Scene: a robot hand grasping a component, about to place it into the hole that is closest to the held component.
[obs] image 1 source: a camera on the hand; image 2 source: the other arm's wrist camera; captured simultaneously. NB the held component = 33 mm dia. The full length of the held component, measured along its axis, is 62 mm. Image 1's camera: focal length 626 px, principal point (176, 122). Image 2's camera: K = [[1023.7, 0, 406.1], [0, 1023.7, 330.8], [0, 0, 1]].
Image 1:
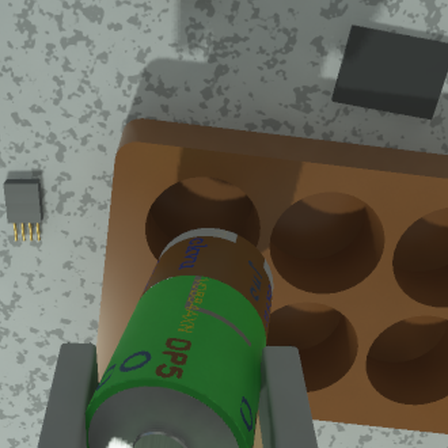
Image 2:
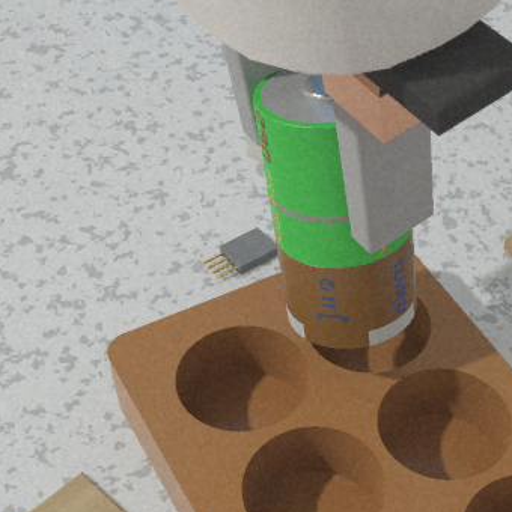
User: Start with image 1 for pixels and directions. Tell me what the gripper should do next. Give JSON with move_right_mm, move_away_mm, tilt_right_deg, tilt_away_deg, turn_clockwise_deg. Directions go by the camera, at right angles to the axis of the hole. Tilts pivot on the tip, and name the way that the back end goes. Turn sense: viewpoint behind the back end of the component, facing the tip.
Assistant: {"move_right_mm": -2.2, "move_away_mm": -8.4, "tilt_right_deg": 12, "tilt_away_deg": 2, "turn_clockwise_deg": 0}
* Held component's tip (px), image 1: (213, 280)
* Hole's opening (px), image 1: (202, 230)
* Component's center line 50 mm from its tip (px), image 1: (175, 410)
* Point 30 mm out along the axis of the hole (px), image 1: (205, 286)
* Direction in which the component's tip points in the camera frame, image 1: [0.21, -0.29, 0.93]
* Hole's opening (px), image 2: (368, 322)
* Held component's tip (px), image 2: (352, 307)
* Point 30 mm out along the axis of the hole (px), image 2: (373, 244)
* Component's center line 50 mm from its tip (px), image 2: (333, 133)
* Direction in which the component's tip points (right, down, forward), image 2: [0.05, 0.76, 0.65]
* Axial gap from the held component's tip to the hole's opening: 14.5 mm
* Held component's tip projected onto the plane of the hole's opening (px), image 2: (350, 343)
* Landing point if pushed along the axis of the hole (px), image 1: (211, 254)

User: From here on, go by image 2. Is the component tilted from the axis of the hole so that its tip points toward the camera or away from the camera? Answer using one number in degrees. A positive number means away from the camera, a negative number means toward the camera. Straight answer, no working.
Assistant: -9

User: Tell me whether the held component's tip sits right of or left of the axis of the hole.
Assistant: Left

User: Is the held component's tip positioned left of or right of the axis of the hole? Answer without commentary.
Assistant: Left
